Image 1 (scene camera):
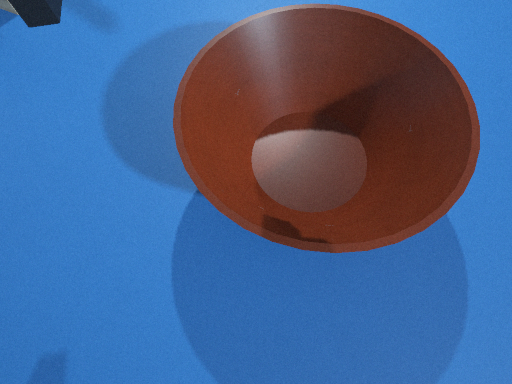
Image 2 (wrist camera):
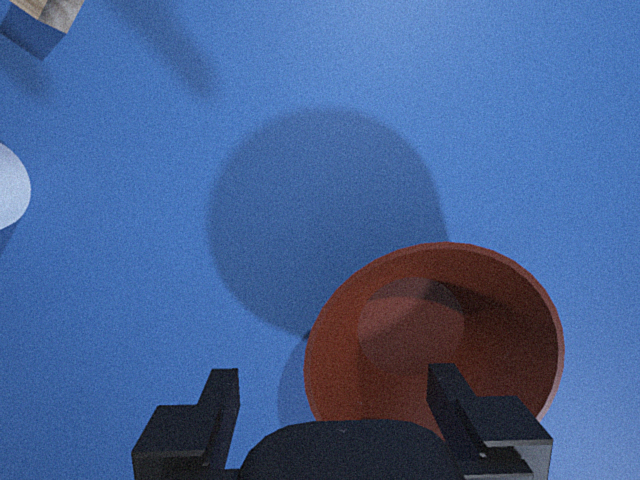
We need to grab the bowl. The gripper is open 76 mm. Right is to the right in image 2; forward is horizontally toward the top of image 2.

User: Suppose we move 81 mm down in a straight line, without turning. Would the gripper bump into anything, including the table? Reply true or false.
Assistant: false
